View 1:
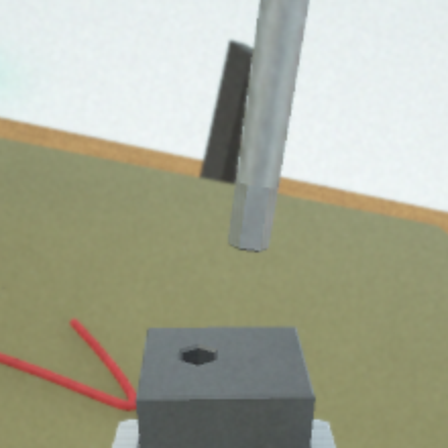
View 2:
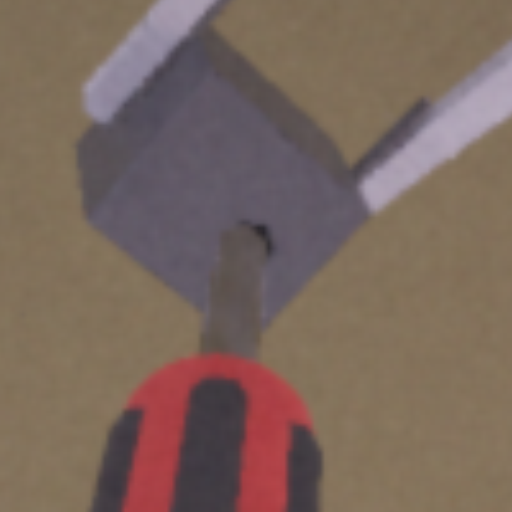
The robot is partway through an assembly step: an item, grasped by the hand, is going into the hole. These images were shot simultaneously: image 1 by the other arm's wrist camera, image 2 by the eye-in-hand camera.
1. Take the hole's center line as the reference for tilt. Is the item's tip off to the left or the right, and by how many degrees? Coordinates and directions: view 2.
The right, 10°
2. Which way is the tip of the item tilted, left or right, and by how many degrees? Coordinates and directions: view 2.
Right, 10 degrees
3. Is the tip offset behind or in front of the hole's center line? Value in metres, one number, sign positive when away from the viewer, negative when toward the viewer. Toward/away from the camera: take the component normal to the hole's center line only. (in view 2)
-0.0096
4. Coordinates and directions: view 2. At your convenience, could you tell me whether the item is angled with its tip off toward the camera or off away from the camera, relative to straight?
Away
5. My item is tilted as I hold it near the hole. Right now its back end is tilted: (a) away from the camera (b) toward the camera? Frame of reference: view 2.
b
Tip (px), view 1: [247, 247]
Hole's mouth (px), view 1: [198, 354]
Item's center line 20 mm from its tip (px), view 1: [267, 112]
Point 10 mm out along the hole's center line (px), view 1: [196, 306]
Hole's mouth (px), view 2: [248, 247]
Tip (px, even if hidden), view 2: [241, 248]
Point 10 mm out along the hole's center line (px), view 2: [258, 274]
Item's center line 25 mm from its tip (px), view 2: [231, 329]
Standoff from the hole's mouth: 0.0221 m
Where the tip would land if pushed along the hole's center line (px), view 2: [221, 188]
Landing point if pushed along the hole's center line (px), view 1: [244, 363]
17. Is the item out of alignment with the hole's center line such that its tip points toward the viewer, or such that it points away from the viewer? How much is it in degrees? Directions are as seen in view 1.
Toward, 7°
